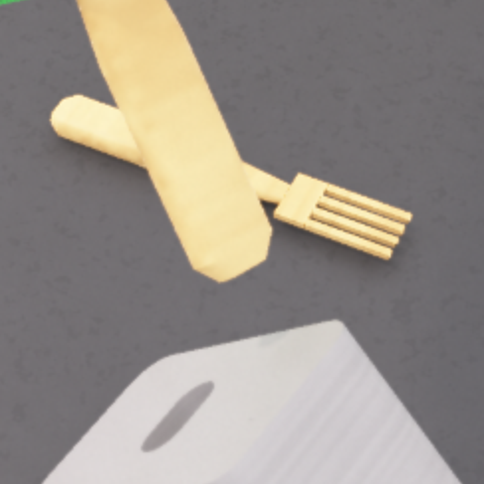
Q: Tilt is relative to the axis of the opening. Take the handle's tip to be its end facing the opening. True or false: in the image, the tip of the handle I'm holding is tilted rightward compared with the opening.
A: False
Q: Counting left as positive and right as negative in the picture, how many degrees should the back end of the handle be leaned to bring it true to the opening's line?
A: 13°
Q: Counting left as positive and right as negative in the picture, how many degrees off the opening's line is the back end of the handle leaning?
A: -13°
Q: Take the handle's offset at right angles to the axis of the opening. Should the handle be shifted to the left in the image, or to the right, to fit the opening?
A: It should be shifted to the left.
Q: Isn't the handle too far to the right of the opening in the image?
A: Yes
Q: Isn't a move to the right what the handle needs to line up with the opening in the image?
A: No
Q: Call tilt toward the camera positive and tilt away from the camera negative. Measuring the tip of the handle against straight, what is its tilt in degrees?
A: +8°
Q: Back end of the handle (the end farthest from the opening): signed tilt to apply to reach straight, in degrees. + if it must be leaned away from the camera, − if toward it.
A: -8°
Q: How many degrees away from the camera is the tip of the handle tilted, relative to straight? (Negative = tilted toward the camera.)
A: -8°
